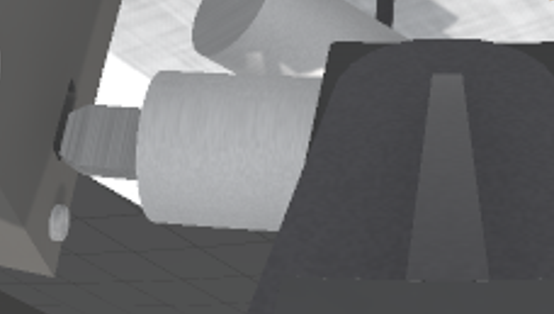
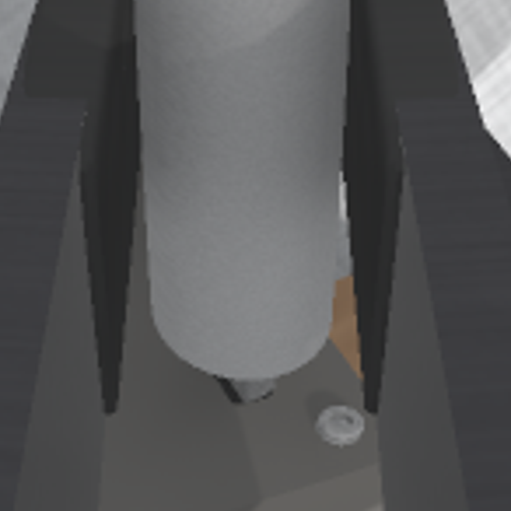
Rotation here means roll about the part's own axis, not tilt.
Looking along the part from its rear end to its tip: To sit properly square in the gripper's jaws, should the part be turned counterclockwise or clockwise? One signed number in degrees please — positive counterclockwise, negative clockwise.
-27

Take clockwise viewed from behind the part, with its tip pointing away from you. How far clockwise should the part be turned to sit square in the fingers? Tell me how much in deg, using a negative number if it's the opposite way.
+27

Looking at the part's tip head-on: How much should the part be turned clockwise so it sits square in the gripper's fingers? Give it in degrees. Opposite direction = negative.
-27

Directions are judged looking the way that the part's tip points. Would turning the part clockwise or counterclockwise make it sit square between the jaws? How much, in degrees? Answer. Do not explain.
27° clockwise
